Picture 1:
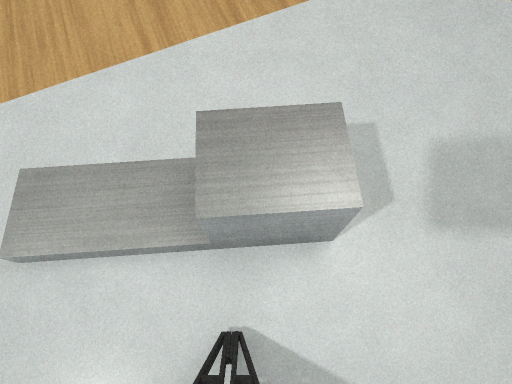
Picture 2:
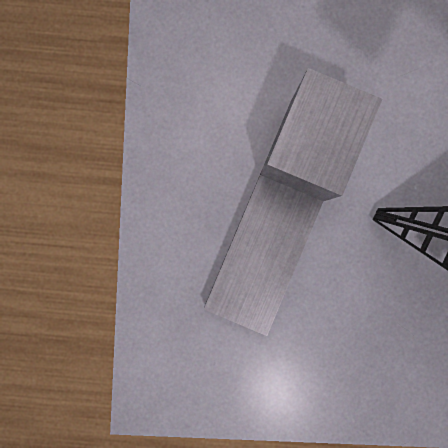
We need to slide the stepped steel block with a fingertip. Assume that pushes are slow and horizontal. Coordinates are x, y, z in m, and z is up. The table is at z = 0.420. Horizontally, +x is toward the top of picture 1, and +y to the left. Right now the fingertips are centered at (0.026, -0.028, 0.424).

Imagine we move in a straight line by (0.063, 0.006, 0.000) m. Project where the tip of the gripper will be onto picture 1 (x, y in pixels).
(224, 203)

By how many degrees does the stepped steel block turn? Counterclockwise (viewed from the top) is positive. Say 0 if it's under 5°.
0
